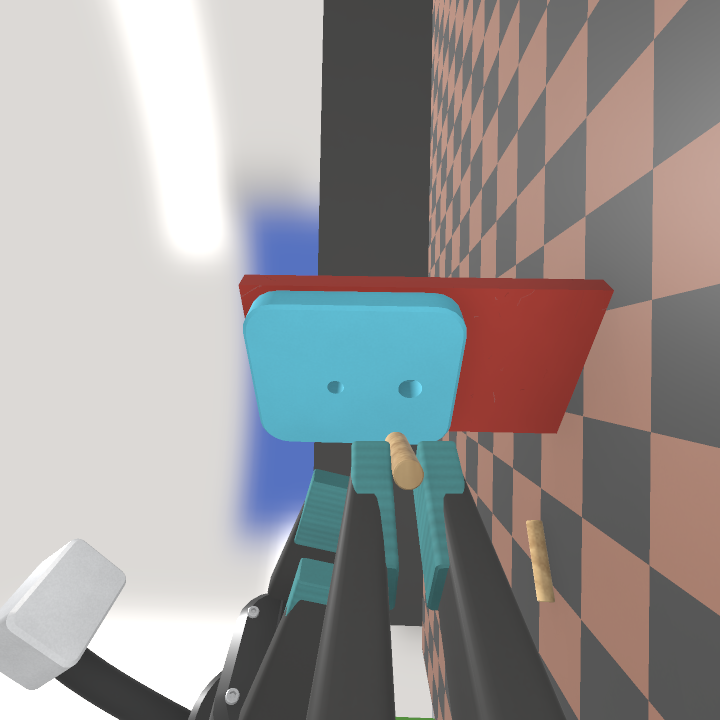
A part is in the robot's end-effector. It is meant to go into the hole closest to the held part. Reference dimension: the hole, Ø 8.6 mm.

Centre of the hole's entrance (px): [410, 389]

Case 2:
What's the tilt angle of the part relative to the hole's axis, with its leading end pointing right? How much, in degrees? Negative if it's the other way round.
-5

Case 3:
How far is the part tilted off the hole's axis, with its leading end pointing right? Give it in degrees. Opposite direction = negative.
-5
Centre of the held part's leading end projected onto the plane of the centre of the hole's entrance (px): [393, 383]

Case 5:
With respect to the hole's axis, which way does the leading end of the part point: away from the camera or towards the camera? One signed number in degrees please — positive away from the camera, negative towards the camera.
34

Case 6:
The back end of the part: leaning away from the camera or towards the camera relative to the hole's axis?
Towards
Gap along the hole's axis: 28.3 mm

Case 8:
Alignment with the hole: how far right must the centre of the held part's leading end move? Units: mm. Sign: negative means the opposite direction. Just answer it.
5.9

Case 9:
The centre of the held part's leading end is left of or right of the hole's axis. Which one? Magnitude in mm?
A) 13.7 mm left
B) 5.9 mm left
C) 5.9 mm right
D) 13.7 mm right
B
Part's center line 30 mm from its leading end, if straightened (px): [400, 535]
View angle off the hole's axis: 41°
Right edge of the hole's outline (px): [422, 388]
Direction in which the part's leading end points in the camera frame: [0.00, -0.03, 1.00]

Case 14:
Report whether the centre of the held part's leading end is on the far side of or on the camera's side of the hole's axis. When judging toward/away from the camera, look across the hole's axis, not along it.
Camera's side

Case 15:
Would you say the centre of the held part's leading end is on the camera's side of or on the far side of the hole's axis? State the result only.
Camera's side
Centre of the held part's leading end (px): [396, 443]
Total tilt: 35°
